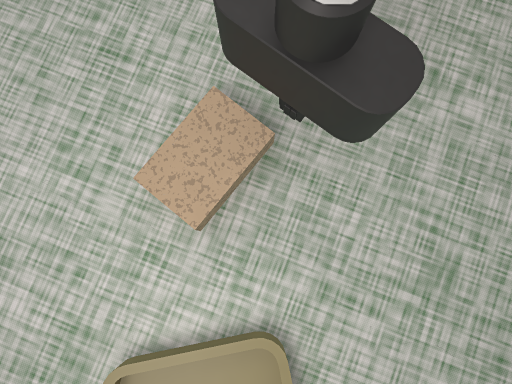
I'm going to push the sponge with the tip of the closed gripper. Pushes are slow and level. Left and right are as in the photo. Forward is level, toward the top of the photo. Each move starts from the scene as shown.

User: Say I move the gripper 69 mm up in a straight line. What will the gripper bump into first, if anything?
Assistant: Nothing

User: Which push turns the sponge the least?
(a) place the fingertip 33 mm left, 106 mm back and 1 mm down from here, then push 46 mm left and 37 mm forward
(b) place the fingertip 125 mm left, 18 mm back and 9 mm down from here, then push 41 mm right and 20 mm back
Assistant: (b)

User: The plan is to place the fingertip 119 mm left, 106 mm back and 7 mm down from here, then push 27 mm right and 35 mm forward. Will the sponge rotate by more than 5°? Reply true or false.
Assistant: false

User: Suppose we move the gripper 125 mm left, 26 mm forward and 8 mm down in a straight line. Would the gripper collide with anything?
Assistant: Yes

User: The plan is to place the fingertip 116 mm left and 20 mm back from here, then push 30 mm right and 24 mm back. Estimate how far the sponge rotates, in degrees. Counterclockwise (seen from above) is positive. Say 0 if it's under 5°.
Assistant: 10

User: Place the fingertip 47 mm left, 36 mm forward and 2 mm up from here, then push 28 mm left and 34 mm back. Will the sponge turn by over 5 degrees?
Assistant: Yes
